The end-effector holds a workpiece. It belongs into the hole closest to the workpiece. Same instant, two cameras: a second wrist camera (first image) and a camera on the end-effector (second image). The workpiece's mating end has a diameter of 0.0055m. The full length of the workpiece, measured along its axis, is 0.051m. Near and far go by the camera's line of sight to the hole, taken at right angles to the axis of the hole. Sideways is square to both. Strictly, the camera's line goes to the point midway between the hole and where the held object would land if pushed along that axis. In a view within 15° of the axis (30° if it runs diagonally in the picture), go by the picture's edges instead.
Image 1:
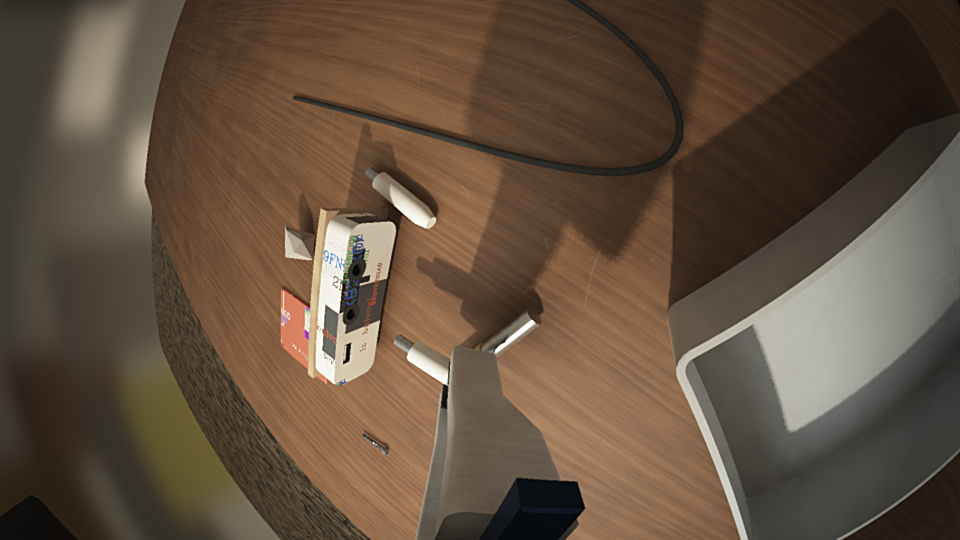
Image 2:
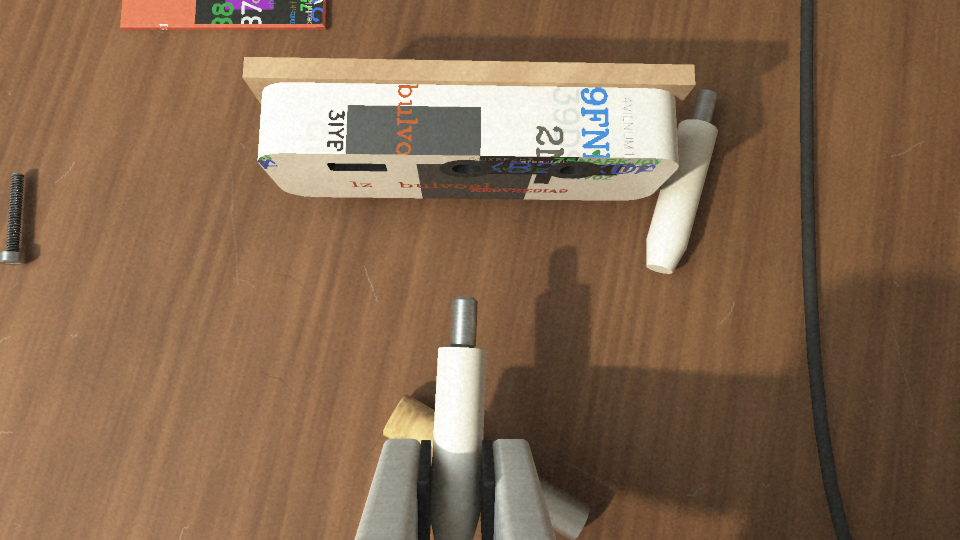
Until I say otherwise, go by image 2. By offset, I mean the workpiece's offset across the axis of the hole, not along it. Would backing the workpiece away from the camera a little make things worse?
Yes

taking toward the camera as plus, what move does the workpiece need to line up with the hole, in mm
+2.6 mm

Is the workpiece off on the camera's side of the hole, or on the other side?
the other side

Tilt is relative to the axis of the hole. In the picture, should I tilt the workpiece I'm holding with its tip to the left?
Yes
